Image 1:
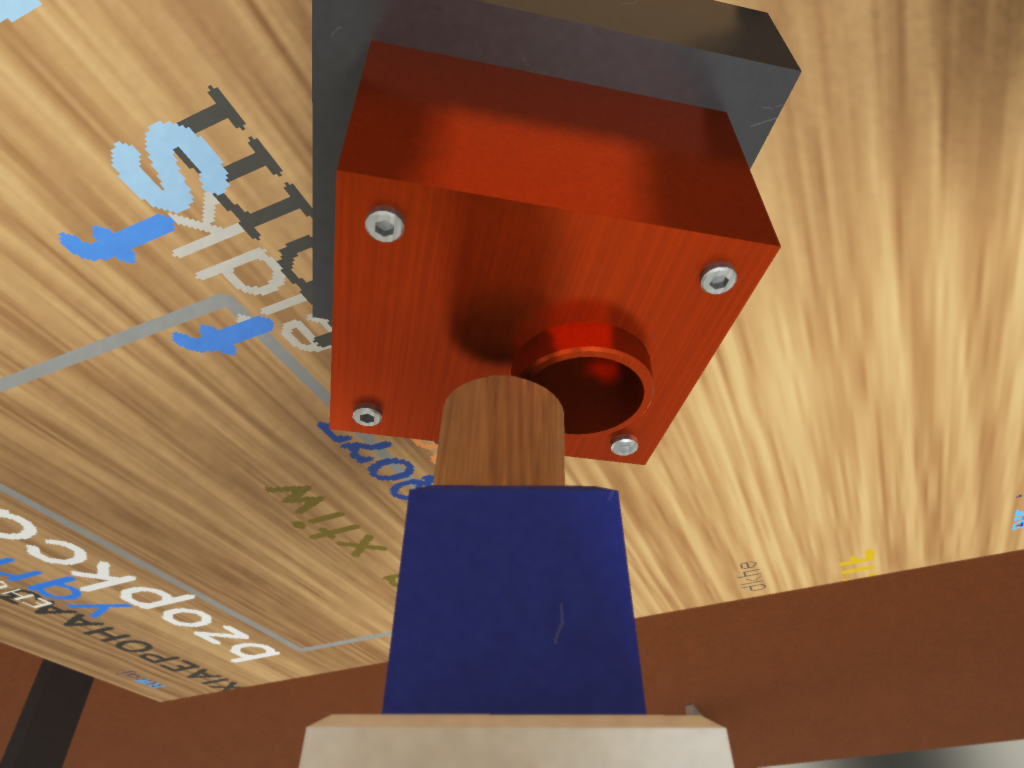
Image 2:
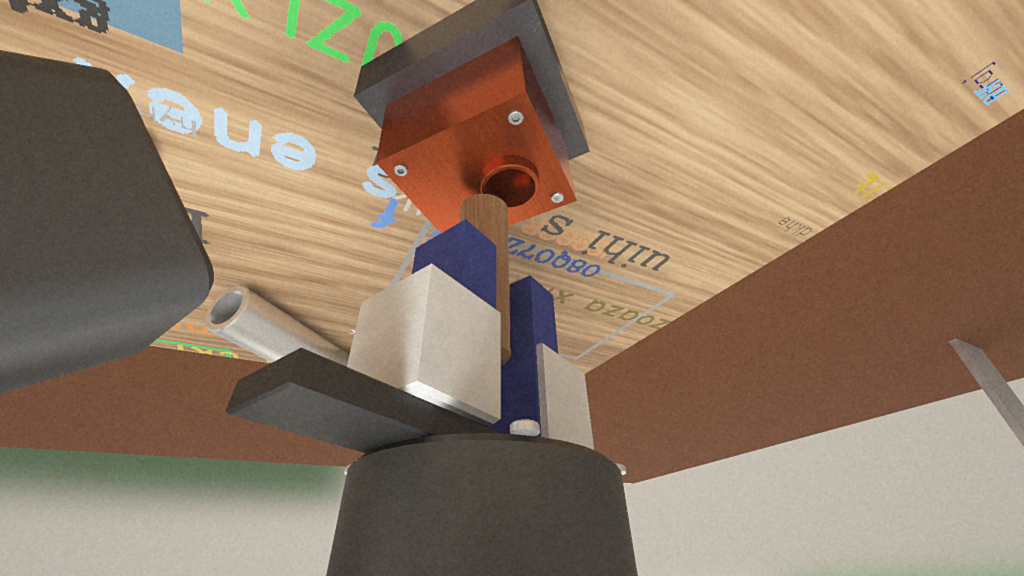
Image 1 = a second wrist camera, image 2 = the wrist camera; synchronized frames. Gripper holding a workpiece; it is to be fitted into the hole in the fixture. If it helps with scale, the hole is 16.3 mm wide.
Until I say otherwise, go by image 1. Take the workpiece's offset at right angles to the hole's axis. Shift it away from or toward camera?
Away
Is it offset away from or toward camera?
Toward
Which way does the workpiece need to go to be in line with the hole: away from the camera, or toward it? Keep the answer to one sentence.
It needs to go away from the camera.
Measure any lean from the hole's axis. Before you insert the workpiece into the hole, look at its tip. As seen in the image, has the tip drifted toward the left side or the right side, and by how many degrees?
The right side, 2.8 degrees
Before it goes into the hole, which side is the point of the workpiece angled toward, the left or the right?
It's angled toward the right.
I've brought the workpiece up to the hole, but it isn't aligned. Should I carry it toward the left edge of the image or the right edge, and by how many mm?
The right edge, 10.6 mm
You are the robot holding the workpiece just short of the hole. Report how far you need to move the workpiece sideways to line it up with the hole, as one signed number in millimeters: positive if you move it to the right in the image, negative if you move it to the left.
+10.6 mm
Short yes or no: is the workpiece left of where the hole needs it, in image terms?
Yes
